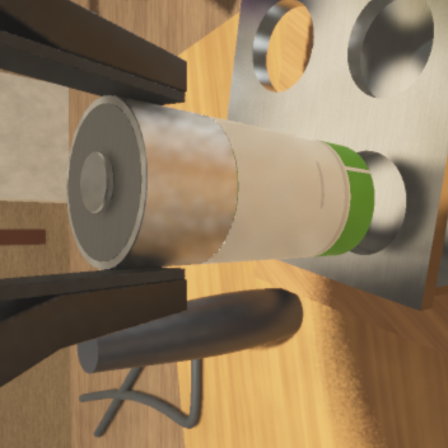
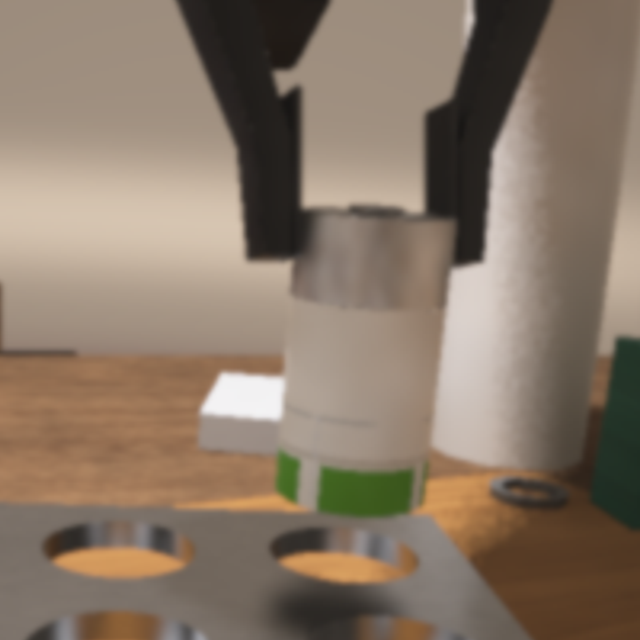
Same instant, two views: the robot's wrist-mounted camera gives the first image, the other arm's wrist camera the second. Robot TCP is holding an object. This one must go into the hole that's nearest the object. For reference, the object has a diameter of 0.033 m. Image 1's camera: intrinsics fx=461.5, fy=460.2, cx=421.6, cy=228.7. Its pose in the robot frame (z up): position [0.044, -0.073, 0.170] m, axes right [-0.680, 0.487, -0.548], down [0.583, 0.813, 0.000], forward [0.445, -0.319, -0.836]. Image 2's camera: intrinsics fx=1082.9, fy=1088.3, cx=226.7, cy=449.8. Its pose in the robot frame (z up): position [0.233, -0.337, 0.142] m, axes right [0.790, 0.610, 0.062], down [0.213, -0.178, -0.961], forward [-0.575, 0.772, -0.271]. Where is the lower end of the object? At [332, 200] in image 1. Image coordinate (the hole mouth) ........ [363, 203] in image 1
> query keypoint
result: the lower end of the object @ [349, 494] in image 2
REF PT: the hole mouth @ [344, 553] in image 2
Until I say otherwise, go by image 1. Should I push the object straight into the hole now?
Yes. It's lined up and straight, so slide it straight in.
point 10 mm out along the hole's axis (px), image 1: [341, 201]
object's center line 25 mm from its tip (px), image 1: [262, 195]
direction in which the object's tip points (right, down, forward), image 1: [0.55, 0.00, 0.84]
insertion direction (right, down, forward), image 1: [0.55, 0.00, 0.84]
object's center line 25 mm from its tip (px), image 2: [359, 383]
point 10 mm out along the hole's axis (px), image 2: [348, 510]
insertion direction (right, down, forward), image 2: [-0.06, 0.96, 0.27]
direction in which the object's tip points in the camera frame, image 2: [-0.06, 0.96, 0.27]
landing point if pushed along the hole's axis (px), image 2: [343, 553]
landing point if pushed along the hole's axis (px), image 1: [363, 202]
